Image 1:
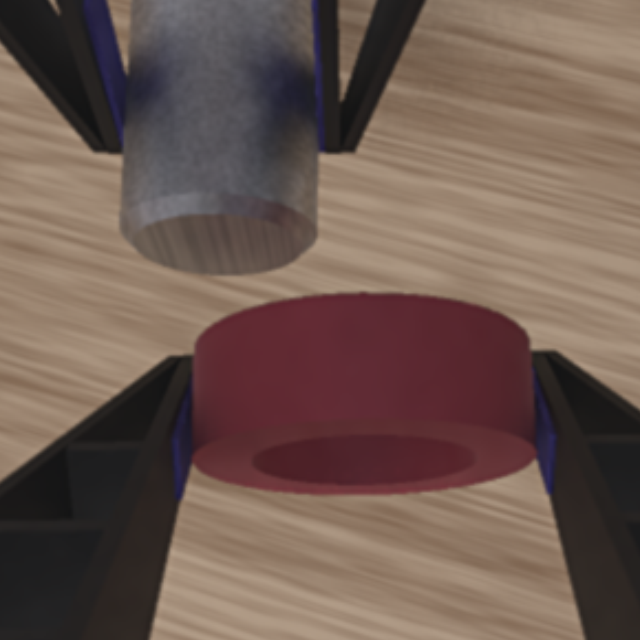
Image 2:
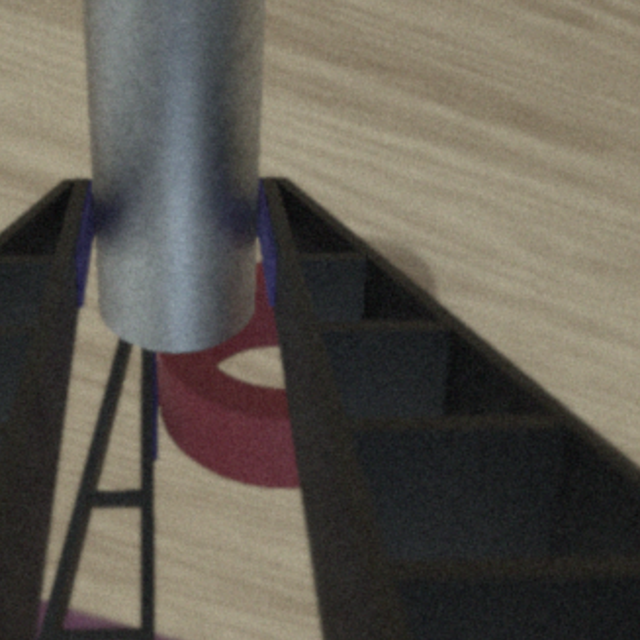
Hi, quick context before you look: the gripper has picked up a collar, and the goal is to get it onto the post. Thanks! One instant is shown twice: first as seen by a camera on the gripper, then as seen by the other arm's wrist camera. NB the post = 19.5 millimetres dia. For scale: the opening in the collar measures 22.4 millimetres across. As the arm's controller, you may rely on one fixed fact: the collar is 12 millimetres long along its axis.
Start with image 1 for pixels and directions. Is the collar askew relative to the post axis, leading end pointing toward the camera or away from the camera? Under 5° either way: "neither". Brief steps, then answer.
If it were straight, the collar would be seen about 73° from end-on
It's seen about 72° from end-on
Its back end leans 73 - 72 = 1° toward the camera, so its leading end points away from the camera
=> neither
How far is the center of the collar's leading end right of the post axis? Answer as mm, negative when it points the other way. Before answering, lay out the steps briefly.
Leading end at [362, 348], post at [218, 246]
Gap along the axis ≈ 8.7 mm
Pushed straight on, it lands at [362, 268]
Its miss has a component of 143.8 px right
Scale that way ≈ 9.92 px/mm
Offset = 143.8 / 9.92 = 14.5 mm
=> 14.5
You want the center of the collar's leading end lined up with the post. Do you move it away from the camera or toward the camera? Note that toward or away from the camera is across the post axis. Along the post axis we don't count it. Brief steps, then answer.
Image 1: leading end at [362, 348], post at [218, 246]
Image 2: leading end at [282, 331], post at [176, 310]
Let g be the gap along the axis, d the offset away from image 1's camera, and s the offset to the right in image 1
s ≈ 14.5 mm
In image 1 it looks 9.7 mm out along the axis: 0.93 g + 0.36 d - 0.02 s = 9.7
In image 2 it looks 3.0 mm out along the axis: 0.79 g - 0.61 d - 0.04 s = 3.0
Solving: g = 8.7 mm, d = 5.4 mm
=> toward
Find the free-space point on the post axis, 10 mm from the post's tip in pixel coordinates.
[215, 343]
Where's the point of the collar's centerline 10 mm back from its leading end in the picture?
[364, 444]
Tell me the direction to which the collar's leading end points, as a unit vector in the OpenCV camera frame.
[-0.02, -0.96, 0.28]
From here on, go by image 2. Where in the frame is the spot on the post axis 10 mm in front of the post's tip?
[177, 371]
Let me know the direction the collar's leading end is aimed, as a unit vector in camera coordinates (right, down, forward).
[-0.01, -0.86, -0.51]
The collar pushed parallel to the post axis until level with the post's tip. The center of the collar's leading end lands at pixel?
[285, 279]
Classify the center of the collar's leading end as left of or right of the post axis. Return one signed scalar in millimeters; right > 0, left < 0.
13.8
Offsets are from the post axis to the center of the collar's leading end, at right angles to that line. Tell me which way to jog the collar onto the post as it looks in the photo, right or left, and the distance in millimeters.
Left, 13.8 millimeters
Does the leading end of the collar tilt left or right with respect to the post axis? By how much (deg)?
left, 1°
